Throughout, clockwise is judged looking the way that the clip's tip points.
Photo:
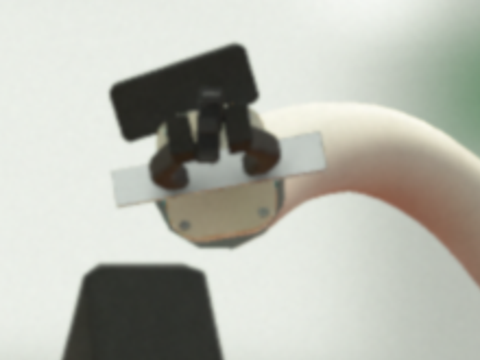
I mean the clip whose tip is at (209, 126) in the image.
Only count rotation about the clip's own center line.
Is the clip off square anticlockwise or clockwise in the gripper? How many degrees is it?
Anticlockwise, 13 degrees
